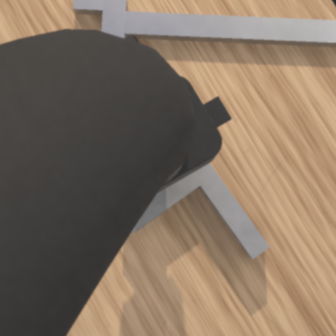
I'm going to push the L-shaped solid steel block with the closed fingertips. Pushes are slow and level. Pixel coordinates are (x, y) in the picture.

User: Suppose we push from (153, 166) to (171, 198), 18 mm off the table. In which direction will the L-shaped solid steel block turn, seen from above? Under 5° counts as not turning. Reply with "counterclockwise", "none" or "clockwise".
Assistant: counterclockwise

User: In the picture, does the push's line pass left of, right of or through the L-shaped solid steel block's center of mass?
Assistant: Left of it

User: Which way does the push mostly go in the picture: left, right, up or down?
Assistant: down
